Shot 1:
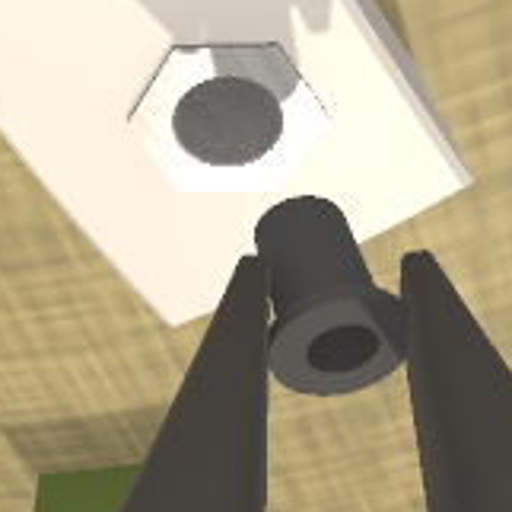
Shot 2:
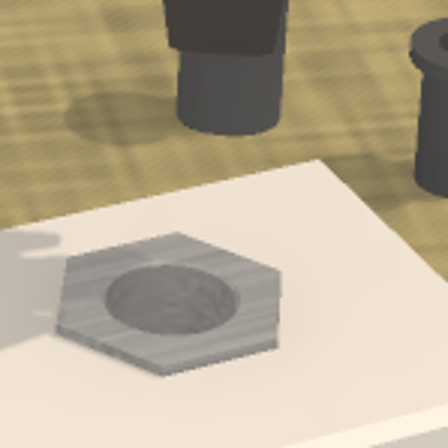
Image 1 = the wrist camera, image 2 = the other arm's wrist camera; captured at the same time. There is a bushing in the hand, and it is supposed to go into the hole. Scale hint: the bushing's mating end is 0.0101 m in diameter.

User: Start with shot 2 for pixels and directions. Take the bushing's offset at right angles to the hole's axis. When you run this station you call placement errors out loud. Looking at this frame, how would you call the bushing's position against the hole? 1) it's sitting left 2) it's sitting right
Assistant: 2

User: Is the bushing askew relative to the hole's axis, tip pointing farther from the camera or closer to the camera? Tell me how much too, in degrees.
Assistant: 5° closer

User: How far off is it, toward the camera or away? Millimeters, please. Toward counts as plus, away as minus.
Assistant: -6.8 mm

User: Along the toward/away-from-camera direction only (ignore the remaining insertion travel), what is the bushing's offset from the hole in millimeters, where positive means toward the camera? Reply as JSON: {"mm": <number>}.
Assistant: {"mm": -6.8}

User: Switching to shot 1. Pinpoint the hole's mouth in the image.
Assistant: (228, 123)

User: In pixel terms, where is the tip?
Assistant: (300, 231)

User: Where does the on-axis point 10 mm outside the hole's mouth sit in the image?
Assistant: (231, 168)

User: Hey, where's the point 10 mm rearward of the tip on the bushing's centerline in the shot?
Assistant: (321, 289)

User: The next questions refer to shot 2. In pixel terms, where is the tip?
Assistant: (228, 114)

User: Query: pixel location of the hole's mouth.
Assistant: (170, 297)

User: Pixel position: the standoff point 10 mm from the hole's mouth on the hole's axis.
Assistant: (174, 208)

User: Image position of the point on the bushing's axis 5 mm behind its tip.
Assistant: (231, 66)

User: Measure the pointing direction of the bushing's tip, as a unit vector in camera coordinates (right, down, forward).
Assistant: [-0.06, 0.92, 0.38]

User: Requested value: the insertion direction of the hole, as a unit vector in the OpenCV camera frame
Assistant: [-0.05, 0.88, 0.47]

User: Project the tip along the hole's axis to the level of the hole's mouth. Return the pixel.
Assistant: (219, 262)

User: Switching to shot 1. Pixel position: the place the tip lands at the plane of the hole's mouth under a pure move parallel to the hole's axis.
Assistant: (285, 150)
